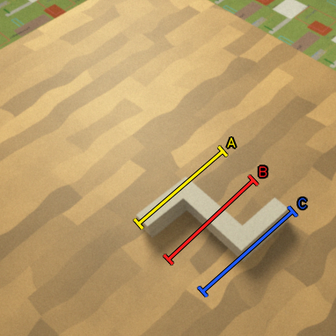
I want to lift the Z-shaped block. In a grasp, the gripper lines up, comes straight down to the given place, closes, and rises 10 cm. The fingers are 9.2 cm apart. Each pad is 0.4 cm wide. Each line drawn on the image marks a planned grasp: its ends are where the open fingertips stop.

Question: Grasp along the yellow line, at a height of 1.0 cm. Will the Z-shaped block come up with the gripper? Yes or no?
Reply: No
